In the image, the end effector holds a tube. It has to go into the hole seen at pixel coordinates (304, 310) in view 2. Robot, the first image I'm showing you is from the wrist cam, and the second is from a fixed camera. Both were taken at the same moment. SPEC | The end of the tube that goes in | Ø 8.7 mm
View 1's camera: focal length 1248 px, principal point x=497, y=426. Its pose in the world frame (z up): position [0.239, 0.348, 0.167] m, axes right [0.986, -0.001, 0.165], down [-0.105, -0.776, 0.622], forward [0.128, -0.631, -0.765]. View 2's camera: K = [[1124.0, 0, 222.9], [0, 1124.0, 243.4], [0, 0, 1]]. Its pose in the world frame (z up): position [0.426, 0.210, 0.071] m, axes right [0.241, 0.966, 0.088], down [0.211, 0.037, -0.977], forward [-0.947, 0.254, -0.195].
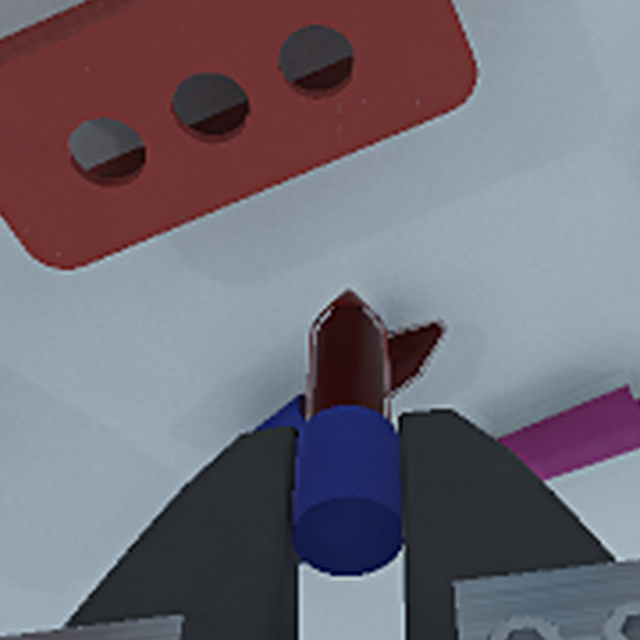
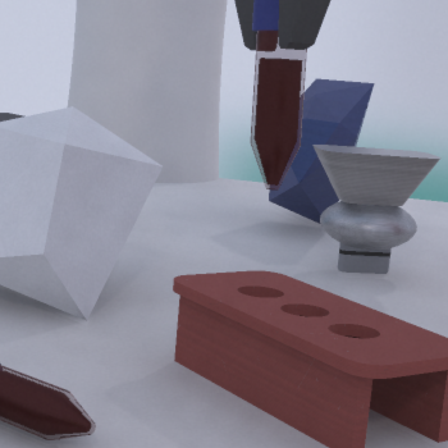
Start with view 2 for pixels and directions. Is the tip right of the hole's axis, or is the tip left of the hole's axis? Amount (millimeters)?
Left, 8.1 mm
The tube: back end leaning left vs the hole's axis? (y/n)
Yes
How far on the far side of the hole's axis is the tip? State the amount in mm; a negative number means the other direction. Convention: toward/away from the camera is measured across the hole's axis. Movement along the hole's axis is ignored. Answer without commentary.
-17.7
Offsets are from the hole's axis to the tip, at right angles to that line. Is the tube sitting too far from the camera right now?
No
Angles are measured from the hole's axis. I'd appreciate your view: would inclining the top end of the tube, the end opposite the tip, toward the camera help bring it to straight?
Yes
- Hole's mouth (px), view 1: x=211, y=108
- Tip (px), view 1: x=348, y=297
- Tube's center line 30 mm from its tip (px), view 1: x=348, y=467
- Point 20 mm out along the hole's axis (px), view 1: x=209, y=184
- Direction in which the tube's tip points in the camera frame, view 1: [-0.09, -0.64, 0.77]
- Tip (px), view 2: x=272, y=189
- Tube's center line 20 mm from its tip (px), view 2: x=280, y=72
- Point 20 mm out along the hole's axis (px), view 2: x=315, y=207
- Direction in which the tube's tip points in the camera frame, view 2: [-0.06, 0.99, 0.13]
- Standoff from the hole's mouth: 25.2 mm
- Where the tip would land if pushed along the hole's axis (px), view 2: x=258, y=330
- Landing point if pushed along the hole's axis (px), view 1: x=334, y=194
